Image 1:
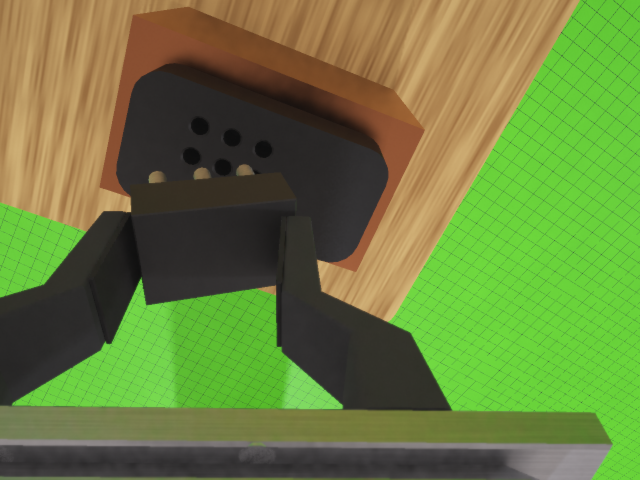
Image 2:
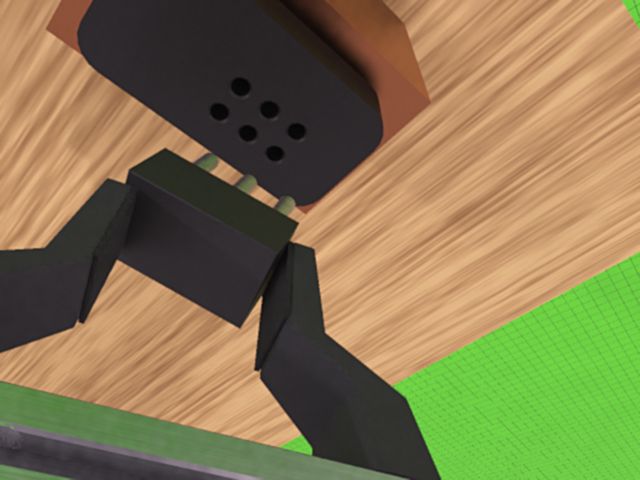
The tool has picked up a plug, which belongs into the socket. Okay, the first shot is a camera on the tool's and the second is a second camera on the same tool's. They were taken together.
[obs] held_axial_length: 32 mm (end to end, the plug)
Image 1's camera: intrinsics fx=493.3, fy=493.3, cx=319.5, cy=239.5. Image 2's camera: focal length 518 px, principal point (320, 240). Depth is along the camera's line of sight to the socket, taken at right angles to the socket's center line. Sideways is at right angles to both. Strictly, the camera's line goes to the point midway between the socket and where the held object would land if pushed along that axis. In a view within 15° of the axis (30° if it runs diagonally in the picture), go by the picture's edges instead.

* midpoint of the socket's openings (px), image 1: (226, 153)
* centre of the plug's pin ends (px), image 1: (203, 194)
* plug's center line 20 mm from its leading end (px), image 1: (213, 228)
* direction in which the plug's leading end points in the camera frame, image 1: [-0.32, -0.52, 0.79]
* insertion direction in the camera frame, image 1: [-0.01, -0.45, 0.89]
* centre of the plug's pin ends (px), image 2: (241, 199)
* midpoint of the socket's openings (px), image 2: (258, 123)
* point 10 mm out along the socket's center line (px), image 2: (255, 137)
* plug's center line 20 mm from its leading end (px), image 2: (209, 231)
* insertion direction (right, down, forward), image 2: [0.01, -0.65, 0.76]
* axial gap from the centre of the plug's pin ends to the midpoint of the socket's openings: 42.7 mm
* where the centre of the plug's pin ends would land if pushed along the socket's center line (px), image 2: (257, 125)
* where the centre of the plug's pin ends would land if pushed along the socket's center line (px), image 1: (226, 150)
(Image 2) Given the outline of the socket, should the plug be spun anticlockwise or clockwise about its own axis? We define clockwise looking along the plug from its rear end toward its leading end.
clockwise
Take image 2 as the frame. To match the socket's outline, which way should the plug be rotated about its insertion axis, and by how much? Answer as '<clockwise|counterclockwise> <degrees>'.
clockwise 19
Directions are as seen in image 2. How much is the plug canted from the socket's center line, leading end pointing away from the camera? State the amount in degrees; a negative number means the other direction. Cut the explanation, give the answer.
8
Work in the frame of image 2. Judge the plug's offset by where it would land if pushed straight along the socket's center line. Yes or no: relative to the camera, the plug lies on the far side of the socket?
Yes
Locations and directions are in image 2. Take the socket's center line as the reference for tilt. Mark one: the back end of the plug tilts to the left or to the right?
left
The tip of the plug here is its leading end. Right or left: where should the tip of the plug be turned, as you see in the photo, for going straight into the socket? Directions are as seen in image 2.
left
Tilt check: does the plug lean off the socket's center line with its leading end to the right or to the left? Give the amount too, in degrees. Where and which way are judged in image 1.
18° left
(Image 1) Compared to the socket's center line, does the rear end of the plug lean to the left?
no
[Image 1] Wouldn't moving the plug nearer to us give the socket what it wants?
No
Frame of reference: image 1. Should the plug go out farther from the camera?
Yes
